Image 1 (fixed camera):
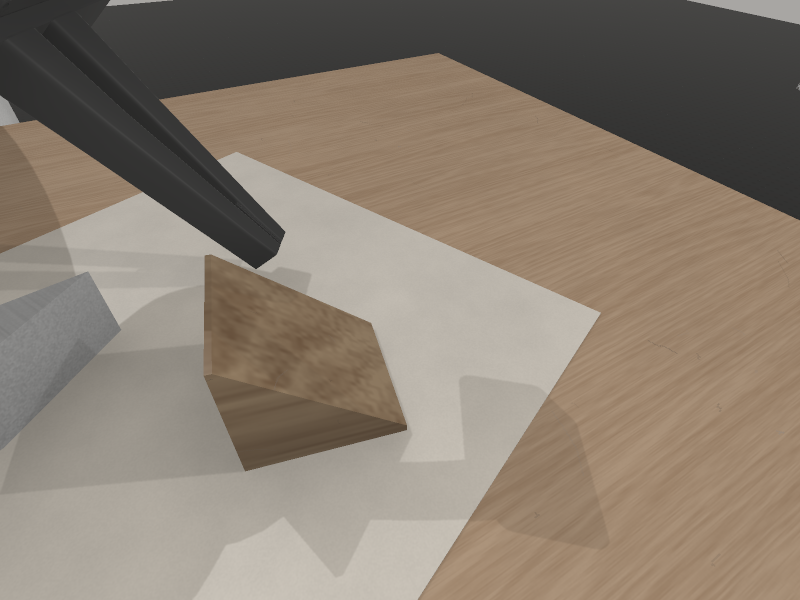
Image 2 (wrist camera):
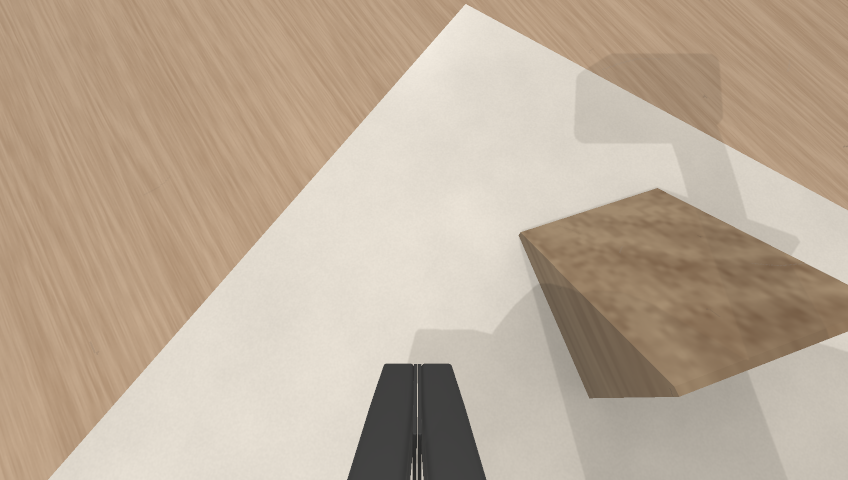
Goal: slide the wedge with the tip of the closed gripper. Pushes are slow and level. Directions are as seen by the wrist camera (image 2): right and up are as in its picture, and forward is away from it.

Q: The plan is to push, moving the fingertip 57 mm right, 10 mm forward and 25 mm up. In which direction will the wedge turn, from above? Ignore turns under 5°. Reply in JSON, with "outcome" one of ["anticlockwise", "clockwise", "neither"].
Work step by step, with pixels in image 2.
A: The push goes from (417, 386) to (612, 290).
In image 2, it goes mostly right.
The center of mass is at (662, 299). Projected to the push's height, it's at (656, 301).
The push's line passes above the center of mass.
Pushing right, above the center of mass, turns it clockwise.
Answer: {"outcome": "clockwise"}

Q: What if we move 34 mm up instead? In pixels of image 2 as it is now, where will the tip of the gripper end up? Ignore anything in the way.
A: (417, 260)

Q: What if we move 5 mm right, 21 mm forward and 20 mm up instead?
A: (435, 303)

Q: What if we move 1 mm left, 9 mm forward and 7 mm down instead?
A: (416, 399)
